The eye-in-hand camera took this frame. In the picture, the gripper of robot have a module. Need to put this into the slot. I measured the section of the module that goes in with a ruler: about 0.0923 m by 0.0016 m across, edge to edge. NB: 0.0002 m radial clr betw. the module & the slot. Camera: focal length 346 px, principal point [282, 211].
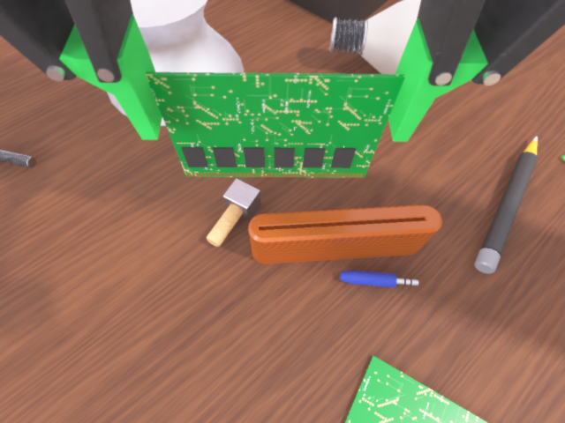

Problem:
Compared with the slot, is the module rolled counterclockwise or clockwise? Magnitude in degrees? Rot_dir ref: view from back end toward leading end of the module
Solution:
4° clockwise
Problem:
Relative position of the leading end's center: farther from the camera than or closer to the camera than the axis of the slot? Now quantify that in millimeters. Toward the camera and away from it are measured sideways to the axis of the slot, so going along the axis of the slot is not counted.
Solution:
10.0 mm farther
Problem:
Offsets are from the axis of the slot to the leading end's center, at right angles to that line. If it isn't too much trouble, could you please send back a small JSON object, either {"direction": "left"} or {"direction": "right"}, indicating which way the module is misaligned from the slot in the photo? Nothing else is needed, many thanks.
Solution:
{"direction": "left"}
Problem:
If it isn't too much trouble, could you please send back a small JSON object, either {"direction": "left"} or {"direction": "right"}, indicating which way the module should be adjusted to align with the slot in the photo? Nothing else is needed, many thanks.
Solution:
{"direction": "right"}
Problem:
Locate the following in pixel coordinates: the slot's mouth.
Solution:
[343, 223]
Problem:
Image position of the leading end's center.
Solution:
[275, 176]
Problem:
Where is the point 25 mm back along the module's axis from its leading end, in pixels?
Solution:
[276, 145]
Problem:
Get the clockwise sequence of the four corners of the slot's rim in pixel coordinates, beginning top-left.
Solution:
[262, 226], [422, 216], [423, 220], [262, 229]
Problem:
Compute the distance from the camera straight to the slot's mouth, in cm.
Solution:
19.3 cm
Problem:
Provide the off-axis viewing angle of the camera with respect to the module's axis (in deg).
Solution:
34
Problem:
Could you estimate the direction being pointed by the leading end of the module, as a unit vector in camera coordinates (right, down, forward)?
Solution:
[-0.02, 0.47, 0.88]
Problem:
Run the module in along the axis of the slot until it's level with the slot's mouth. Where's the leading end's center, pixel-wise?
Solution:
[275, 195]
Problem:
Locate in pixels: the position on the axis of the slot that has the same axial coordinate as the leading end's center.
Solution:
[350, 205]
